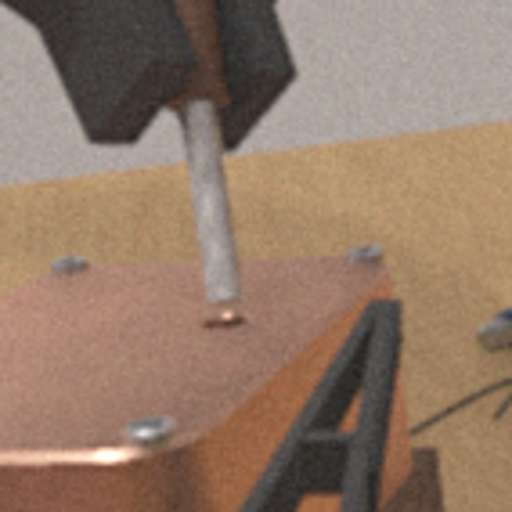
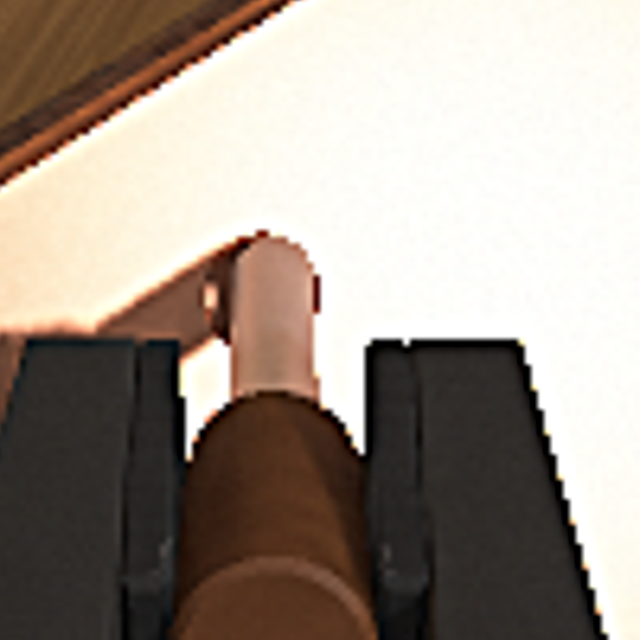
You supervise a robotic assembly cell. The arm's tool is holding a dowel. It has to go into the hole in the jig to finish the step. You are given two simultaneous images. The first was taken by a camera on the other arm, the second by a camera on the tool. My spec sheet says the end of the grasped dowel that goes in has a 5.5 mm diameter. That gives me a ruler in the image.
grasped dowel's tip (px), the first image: (226, 302)
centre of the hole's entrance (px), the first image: (224, 320)
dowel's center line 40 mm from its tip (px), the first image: (188, 47)
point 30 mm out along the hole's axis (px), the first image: (195, 124)
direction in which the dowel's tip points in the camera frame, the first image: [0.17, 0.98, -0.13]
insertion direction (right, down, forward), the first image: [0.09, 0.95, 0.29]
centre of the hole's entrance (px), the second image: (262, 294)
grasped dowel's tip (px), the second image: (273, 273)
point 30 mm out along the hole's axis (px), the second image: (384, 299)
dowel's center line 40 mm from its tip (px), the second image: (273, 554)
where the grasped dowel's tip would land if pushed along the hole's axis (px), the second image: (263, 273)
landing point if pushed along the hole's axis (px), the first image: (229, 322)

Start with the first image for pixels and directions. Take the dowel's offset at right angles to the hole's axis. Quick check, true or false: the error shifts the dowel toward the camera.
True

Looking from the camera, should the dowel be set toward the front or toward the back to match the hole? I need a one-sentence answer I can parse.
It should be set toward the back.

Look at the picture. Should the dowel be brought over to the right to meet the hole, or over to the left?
left

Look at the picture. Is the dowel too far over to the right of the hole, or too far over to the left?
right

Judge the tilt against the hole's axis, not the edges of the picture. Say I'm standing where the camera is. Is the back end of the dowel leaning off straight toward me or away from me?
Away

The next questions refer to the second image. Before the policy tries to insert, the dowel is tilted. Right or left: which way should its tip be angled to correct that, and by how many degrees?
Left, 13 degrees
